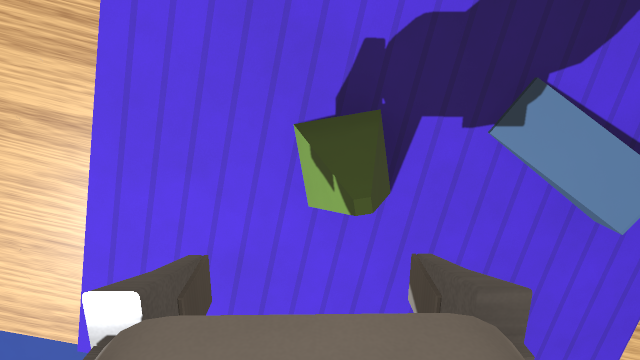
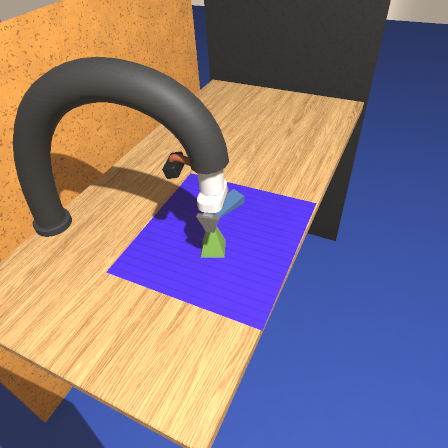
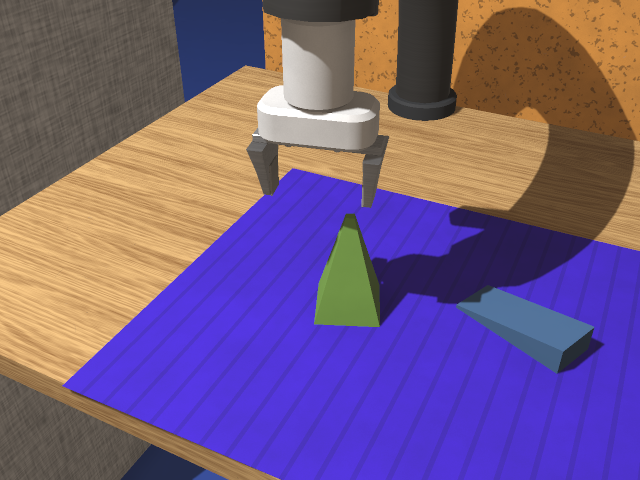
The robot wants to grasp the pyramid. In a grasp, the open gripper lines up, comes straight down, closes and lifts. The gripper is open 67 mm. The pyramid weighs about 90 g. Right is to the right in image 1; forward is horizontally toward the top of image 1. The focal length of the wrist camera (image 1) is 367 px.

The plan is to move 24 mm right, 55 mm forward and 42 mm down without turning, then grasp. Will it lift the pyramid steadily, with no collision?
No

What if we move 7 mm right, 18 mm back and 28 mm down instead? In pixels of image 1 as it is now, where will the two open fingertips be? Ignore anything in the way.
(249, 281) and (406, 280)

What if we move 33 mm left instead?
(110, 279) and (312, 277)

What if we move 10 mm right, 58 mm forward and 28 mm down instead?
(246, 96) and (426, 96)

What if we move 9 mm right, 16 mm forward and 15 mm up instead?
(225, 253) and (458, 251)

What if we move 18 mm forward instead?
(206, 227) and (412, 226)

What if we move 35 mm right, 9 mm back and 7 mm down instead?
(315, 289) and (497, 287)
